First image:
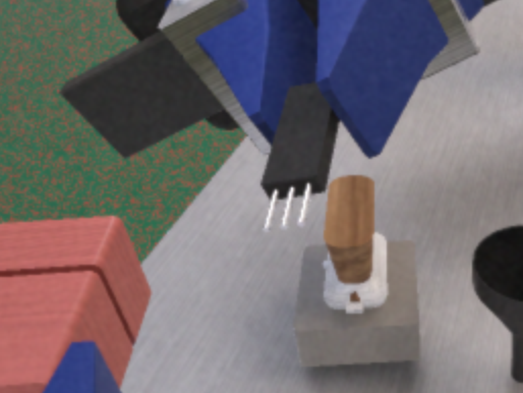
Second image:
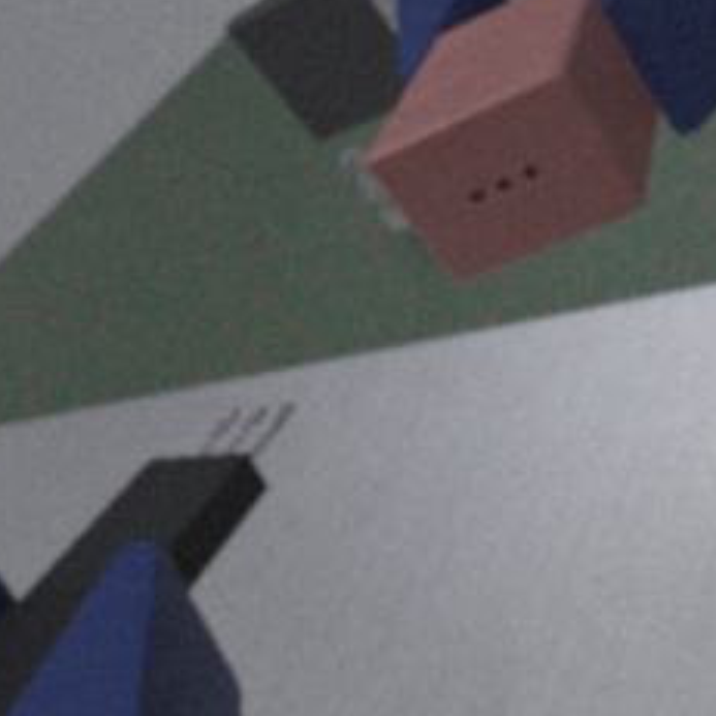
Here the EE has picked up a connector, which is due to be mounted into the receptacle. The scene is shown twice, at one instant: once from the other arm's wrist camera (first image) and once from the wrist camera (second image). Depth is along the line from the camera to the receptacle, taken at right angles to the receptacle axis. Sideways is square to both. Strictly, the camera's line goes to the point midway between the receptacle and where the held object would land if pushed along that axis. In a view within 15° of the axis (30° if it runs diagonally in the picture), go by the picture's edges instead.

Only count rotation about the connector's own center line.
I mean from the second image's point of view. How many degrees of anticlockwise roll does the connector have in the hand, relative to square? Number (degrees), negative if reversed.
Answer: 11
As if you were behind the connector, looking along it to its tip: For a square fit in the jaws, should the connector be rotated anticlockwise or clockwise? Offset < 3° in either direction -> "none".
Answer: clockwise
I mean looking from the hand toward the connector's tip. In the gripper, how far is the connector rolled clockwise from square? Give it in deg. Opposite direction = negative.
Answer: -11
